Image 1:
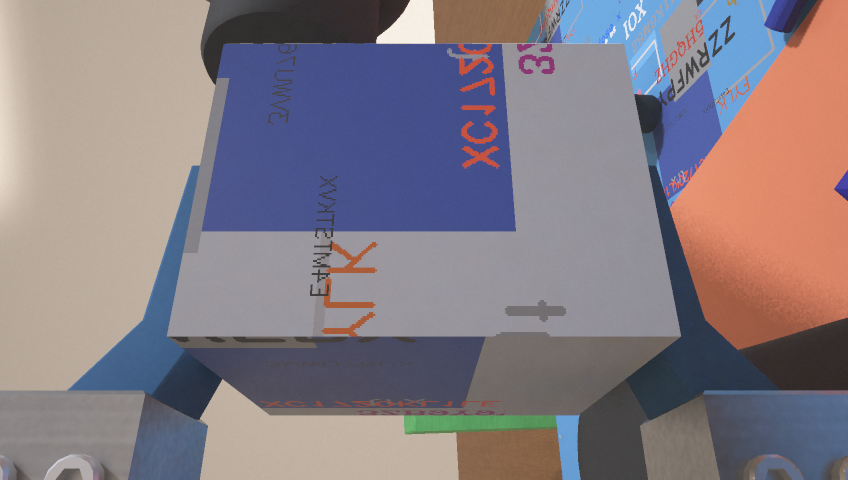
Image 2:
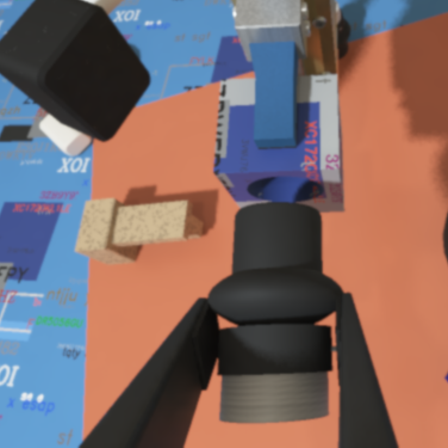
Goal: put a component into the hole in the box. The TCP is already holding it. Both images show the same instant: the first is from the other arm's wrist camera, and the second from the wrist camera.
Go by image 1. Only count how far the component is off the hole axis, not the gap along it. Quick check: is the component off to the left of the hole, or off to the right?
It's off to the left.
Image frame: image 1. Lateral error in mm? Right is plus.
-15.1 mm
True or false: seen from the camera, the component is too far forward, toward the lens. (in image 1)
False
